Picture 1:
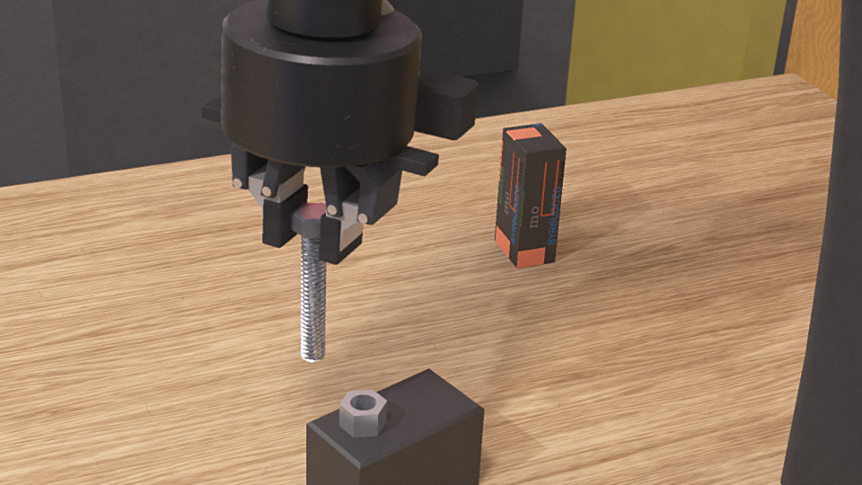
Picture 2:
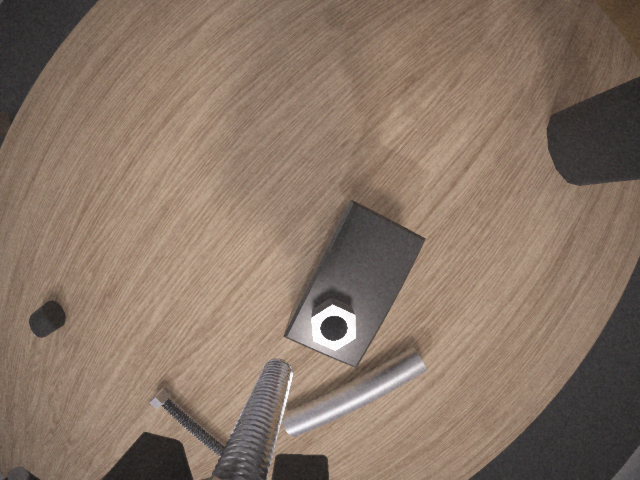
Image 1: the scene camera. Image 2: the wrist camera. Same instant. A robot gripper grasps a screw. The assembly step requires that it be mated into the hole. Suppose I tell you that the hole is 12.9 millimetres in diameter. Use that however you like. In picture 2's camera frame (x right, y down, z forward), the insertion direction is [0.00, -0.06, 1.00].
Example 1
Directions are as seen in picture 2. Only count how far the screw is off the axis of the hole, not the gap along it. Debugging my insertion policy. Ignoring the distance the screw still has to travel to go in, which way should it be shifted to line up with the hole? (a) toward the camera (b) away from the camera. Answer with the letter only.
a
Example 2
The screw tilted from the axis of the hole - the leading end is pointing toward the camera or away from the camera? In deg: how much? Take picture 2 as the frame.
Away, 3 degrees
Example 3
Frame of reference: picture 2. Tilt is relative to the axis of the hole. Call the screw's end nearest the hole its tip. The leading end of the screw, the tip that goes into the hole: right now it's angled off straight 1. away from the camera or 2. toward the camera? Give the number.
1
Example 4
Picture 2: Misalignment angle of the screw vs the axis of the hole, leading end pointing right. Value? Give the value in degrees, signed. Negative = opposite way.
1
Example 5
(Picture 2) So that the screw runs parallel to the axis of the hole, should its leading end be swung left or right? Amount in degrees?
Left, 1 degree
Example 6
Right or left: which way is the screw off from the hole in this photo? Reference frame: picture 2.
It's off to the left.
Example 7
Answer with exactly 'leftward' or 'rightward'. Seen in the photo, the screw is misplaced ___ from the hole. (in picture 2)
leftward
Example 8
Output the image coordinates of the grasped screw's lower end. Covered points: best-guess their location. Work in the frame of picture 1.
[313, 356]
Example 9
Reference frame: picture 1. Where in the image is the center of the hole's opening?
[363, 402]
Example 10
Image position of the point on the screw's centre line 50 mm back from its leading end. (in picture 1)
[313, 263]
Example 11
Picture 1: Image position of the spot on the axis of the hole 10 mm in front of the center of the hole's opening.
[363, 385]
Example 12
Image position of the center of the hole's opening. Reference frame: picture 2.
[334, 328]
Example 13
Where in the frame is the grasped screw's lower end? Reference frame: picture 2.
[278, 371]
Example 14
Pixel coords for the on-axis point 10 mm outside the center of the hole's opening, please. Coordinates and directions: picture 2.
[335, 336]
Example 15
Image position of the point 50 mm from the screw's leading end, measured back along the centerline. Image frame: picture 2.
[247, 455]
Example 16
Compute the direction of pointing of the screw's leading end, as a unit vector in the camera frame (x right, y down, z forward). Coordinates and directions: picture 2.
[0.02, -0.01, 1.00]
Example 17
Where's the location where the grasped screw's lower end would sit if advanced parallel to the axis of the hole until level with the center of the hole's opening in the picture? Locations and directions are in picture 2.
[285, 345]
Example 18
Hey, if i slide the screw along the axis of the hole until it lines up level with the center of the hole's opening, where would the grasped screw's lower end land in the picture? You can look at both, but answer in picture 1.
[313, 399]
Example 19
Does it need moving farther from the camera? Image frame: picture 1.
No.
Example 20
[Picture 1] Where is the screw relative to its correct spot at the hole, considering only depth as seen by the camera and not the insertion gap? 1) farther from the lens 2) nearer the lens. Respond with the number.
1
